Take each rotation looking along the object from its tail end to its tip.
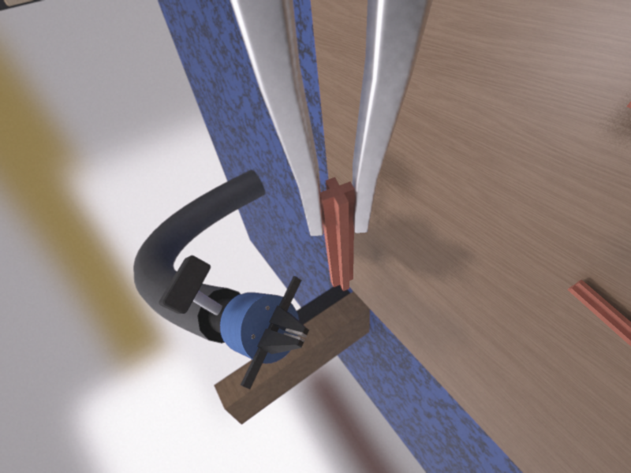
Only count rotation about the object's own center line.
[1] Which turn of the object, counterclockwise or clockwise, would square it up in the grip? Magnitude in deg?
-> clockwise, 18.4 deg
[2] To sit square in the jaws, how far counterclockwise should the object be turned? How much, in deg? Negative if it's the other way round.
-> -18.4
